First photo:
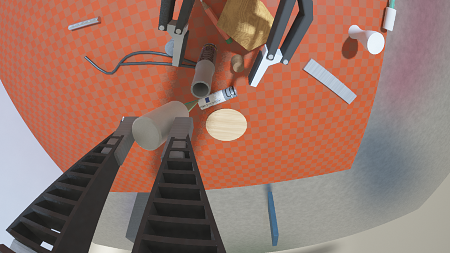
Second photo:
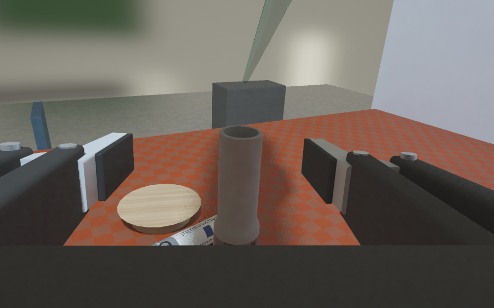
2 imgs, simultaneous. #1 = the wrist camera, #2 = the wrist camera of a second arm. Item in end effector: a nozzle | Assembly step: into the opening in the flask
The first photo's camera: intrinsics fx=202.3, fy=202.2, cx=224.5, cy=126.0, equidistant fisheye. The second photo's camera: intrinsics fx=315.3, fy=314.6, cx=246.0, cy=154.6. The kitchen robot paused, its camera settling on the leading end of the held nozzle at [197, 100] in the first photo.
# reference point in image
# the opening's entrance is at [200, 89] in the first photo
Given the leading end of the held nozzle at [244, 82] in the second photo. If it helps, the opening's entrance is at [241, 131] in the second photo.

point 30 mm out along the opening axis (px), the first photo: [197, 105]
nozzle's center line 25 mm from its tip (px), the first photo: [187, 107]
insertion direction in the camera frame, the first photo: [0.00, -0.63, 0.78]
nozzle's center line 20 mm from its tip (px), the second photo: [261, 39]
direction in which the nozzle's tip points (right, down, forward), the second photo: [-0.36, 0.74, 0.57]
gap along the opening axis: 23.9 mm
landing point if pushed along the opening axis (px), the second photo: [242, 132]
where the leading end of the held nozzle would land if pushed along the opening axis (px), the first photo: [200, 88]

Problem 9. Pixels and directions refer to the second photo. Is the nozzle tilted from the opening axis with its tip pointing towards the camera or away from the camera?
away

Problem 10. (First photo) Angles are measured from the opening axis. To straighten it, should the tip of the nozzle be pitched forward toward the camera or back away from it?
The tip should be pitched forward toward the camera.

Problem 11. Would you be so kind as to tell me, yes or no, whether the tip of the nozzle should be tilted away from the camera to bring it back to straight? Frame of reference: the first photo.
No
